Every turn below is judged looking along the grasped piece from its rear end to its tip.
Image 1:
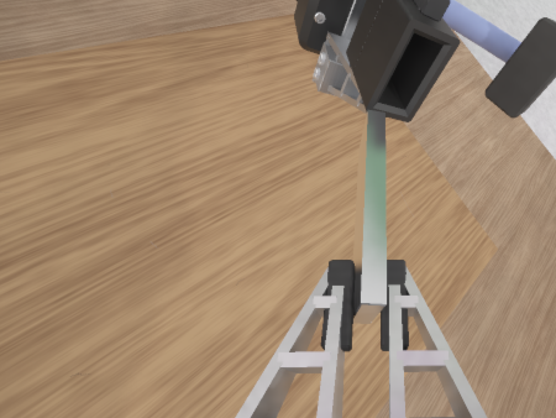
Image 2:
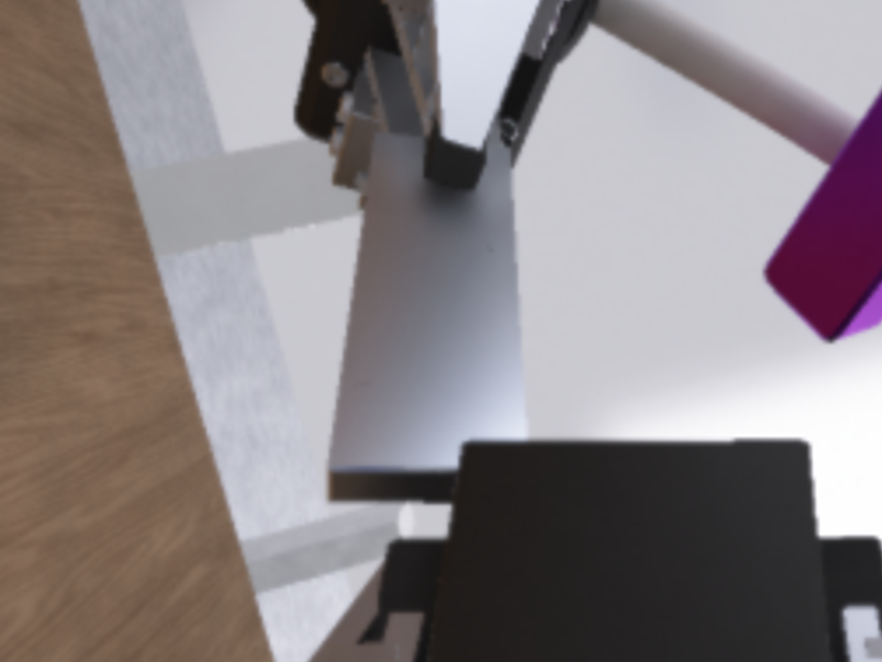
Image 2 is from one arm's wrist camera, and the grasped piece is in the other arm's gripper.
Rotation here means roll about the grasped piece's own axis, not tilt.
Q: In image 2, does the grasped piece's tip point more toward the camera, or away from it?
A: toward
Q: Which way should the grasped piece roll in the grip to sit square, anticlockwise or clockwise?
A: anticlockwise
